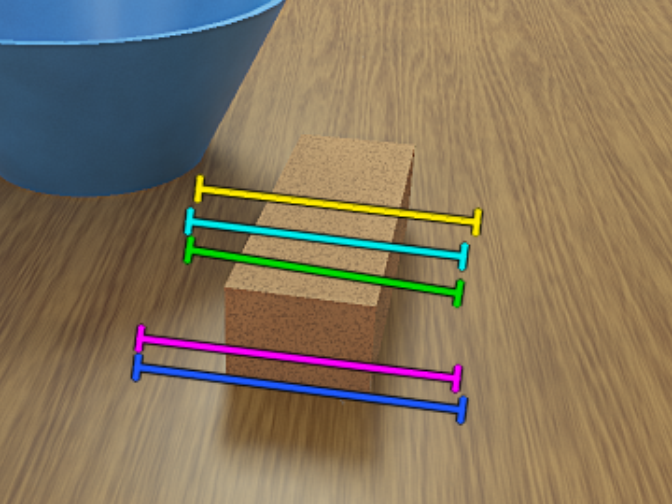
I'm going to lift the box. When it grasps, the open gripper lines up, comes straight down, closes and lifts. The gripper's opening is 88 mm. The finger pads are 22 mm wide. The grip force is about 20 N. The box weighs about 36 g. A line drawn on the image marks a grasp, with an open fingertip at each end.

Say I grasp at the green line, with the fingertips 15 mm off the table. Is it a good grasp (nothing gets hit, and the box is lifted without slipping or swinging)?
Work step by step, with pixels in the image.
Open fingertips: [189, 249] and [458, 293]
Way in: clear.
The fingers overlap it by 17 mm from their tips.
Width at the pads: 42 mm
Once gripped, the pads press on it head-on.
Weight: about 36 g
Center of mass: [330, 248], 13 mm horizontally from the middle of where it's gripped
The pads can hold that.
Answer: Yes.
